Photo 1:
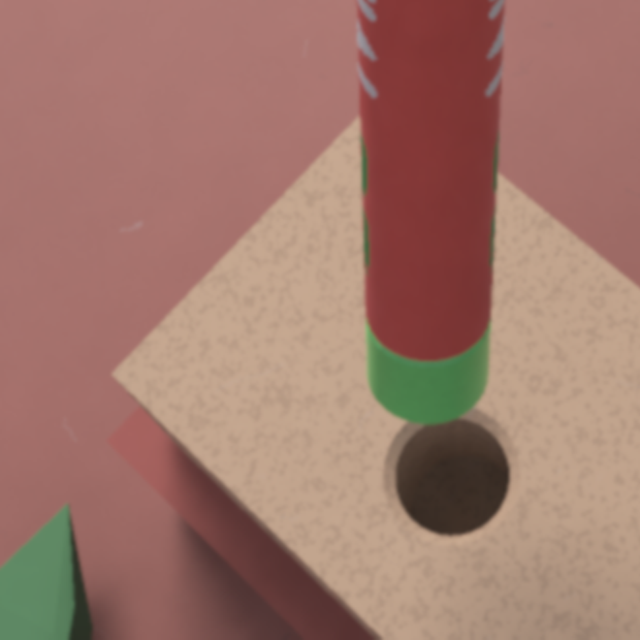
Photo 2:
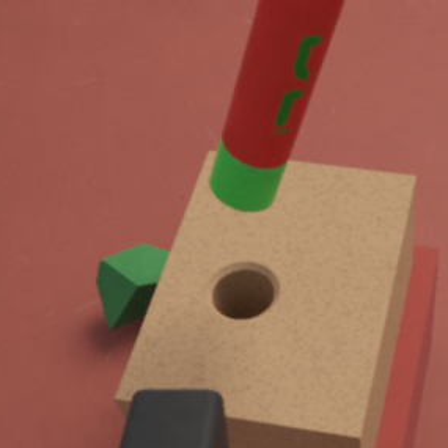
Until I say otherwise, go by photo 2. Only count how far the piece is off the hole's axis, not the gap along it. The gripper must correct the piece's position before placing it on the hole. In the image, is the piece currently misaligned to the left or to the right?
To the right
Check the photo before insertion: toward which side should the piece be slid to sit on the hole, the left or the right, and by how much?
The left, 3.6 mm
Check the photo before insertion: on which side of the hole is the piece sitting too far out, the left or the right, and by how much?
The right, 3.6 mm
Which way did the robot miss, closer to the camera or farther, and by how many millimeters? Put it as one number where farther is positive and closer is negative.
+1.3 mm
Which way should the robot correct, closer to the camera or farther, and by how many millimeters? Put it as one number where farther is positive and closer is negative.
-1.3 mm
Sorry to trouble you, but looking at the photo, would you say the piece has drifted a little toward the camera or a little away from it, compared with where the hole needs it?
away
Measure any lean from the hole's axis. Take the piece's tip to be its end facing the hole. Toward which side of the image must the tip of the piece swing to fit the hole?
Right
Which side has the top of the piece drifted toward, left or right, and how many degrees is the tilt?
Right, 21°
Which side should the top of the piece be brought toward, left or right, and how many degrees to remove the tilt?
Left, 21°
